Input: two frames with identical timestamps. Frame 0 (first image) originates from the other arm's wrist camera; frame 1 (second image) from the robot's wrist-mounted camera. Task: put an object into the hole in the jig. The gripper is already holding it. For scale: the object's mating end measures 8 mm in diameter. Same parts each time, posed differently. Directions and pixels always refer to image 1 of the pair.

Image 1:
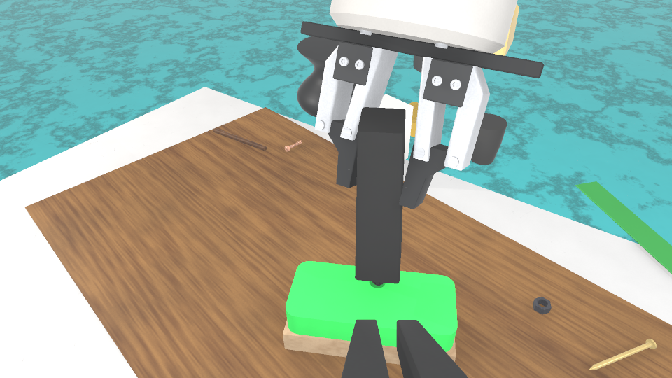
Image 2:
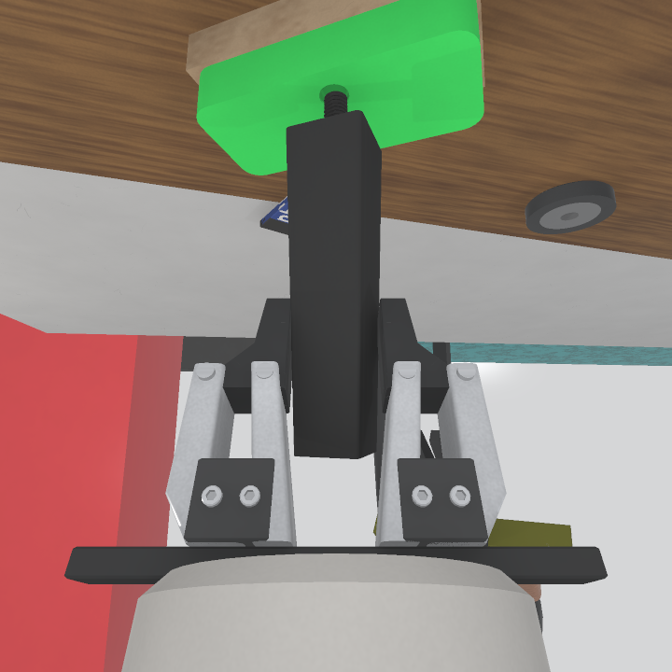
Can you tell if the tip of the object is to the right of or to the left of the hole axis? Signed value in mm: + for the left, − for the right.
-1
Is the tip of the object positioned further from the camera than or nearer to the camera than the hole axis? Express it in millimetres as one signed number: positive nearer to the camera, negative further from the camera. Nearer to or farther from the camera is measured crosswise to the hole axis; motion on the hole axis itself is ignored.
0
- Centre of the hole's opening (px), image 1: (377, 281)
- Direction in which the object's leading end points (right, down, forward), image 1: [0.04, 0.74, 0.67]

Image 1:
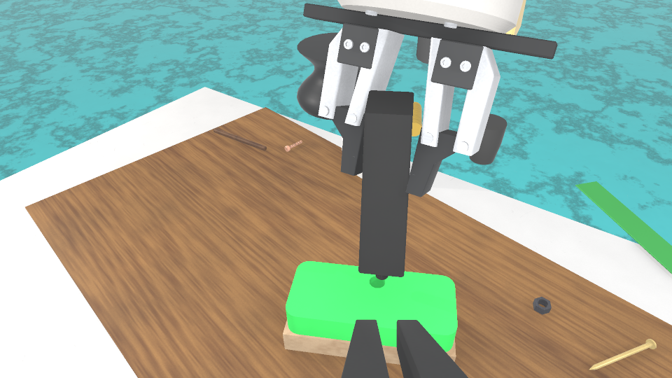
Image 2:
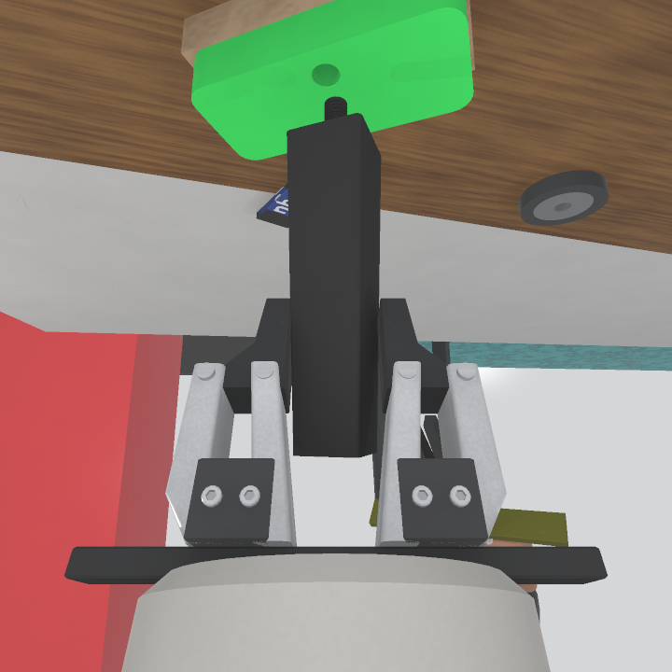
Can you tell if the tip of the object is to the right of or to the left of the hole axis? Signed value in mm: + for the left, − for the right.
-2
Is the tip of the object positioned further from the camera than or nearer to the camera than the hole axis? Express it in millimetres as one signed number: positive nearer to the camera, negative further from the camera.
+3
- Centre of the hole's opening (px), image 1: (377, 281)
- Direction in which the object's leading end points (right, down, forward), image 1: [0.03, 0.76, 0.65]

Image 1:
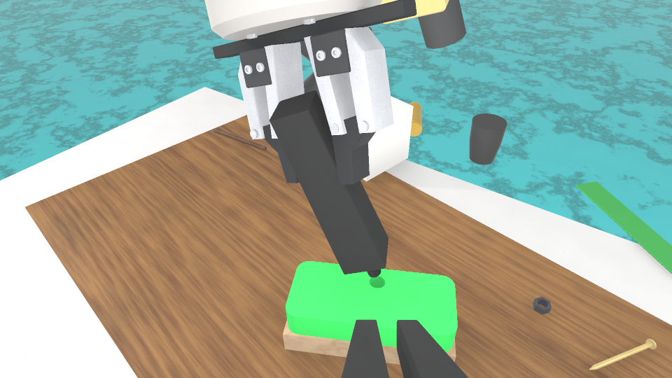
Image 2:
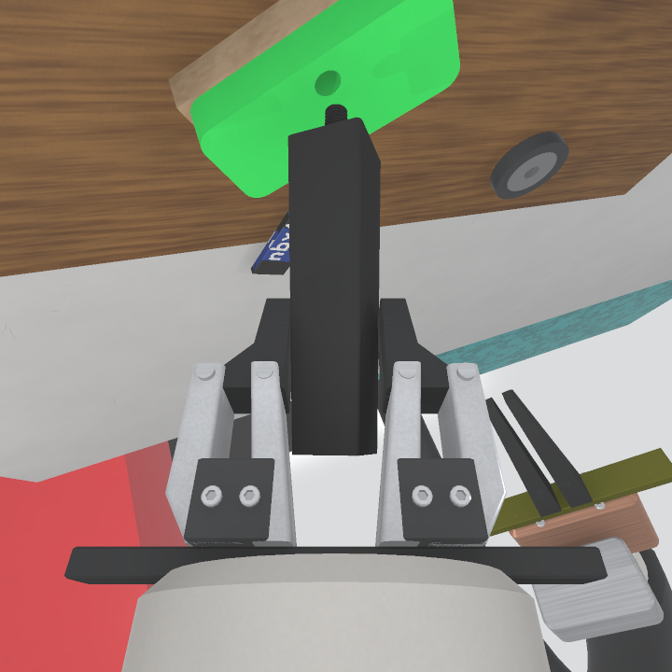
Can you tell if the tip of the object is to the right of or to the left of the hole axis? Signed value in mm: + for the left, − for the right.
+2
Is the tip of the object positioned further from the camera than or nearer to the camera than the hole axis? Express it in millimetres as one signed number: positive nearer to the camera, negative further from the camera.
+2
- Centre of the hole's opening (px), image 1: (377, 281)
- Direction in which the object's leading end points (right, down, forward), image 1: [0.36, 0.76, 0.54]

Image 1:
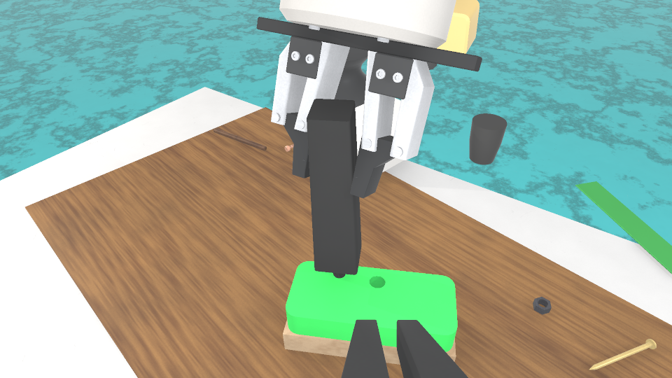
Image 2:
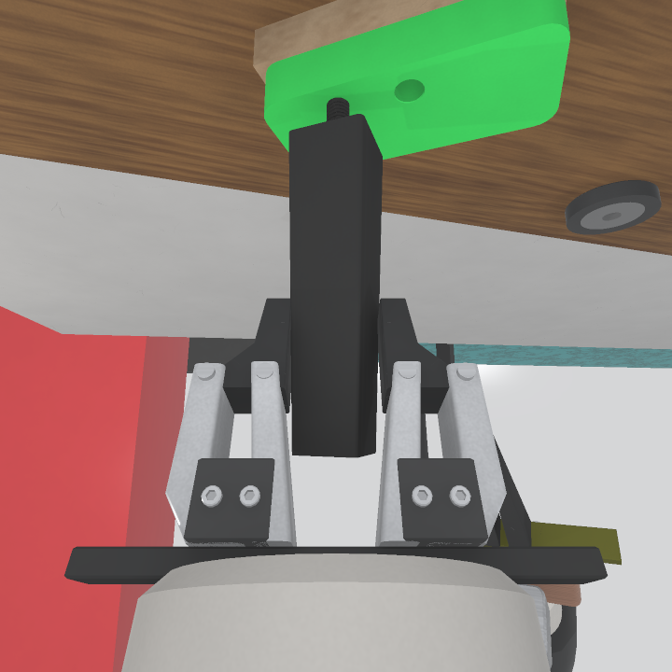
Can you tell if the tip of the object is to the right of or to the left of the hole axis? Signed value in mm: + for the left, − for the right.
+23
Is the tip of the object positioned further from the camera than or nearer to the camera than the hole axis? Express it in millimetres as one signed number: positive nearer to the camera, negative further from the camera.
-5
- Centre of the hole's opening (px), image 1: (377, 281)
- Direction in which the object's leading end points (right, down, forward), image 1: [0.03, 0.77, 0.64]

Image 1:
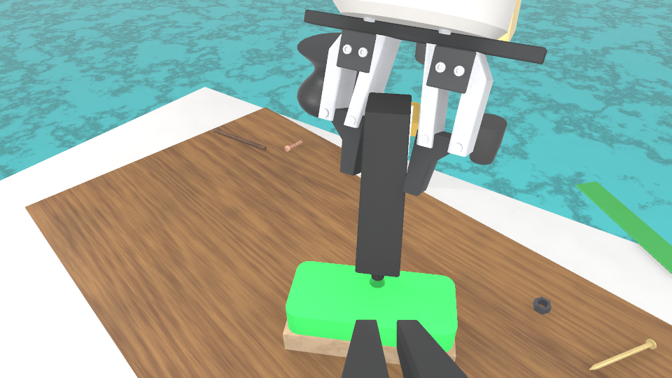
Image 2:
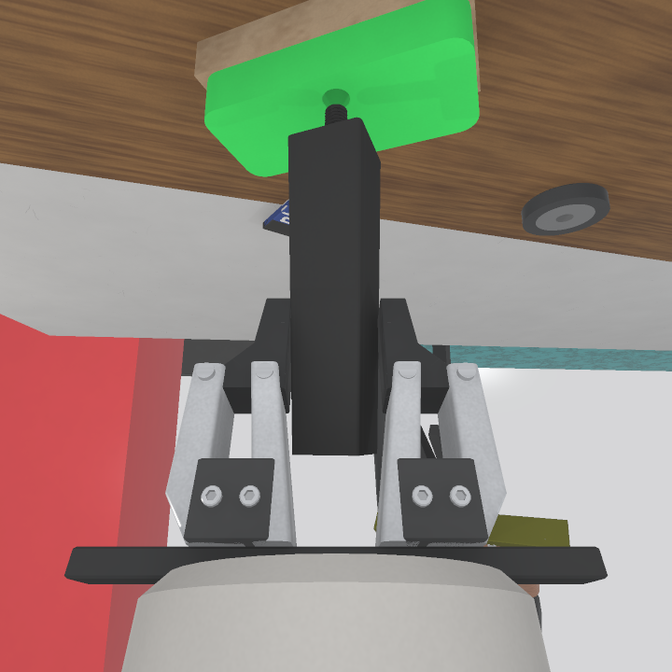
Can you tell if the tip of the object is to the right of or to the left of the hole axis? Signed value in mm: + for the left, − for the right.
0
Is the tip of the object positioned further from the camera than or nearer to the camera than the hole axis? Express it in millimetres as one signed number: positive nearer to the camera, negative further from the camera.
0
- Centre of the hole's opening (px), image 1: (377, 281)
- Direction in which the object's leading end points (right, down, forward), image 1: [0.01, 0.79, 0.62]
